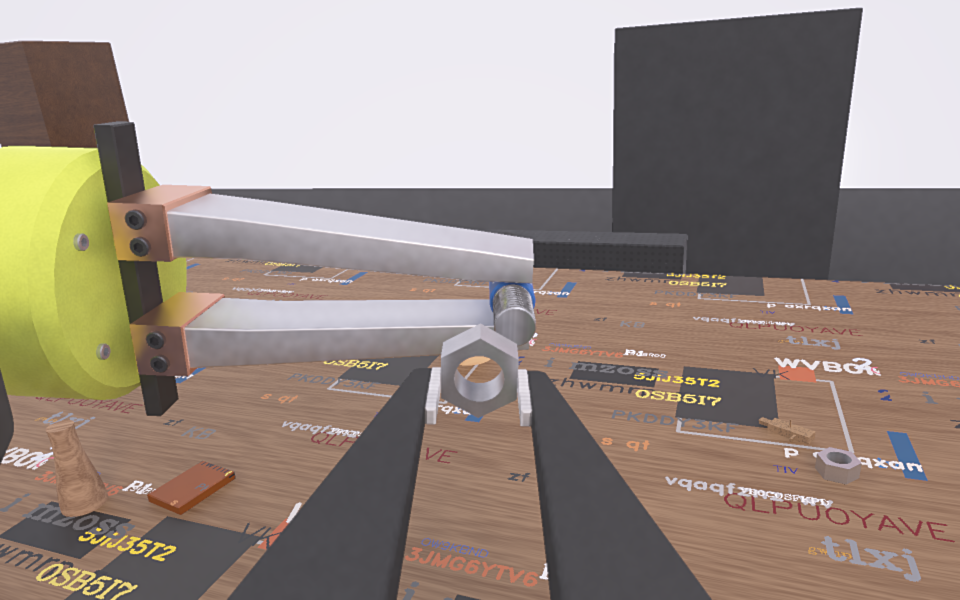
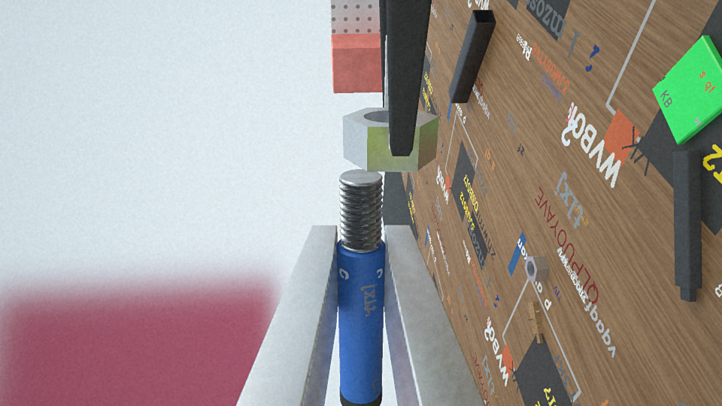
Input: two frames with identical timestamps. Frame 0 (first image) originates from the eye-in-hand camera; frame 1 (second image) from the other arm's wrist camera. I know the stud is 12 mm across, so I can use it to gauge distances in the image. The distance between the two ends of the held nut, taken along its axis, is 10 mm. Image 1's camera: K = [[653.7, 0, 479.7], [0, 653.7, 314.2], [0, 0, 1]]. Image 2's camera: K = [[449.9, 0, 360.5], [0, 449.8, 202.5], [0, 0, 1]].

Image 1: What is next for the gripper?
Shift the held nut 9.9 mm to the right and 6.2 mm nearer to the camera. Then slide it straight on.
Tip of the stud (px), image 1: (515, 327)
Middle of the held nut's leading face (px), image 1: (479, 361)
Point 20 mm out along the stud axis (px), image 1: (518, 358)
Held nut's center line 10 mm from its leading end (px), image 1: (479, 378)
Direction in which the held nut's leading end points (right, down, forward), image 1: [0.01, -0.36, 0.93]
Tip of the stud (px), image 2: (361, 175)
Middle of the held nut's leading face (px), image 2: (389, 158)
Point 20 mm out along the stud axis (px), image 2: (361, 100)
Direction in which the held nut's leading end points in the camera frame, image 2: [0.00, 0.91, 0.40]
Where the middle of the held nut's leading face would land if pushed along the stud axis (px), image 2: (388, 189)
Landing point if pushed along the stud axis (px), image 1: (479, 349)
